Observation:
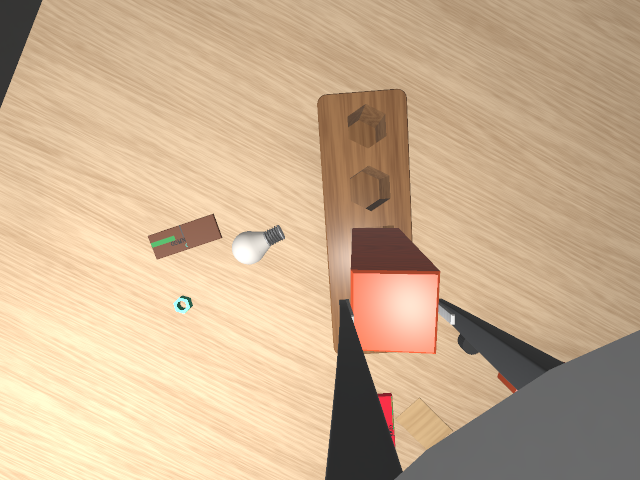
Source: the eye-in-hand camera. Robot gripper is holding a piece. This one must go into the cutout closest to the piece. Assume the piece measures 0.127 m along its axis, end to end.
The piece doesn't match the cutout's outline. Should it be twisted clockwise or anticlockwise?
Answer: anticlockwise
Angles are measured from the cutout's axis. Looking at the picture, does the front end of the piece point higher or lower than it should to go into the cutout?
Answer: higher
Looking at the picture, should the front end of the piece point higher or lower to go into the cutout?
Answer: lower
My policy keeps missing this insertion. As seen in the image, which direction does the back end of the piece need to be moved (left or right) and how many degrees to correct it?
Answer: Right, 5 degrees
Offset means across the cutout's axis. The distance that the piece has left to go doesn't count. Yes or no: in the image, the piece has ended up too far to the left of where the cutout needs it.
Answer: Yes
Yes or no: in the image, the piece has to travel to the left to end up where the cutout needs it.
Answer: No
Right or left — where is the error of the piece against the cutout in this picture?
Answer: Left
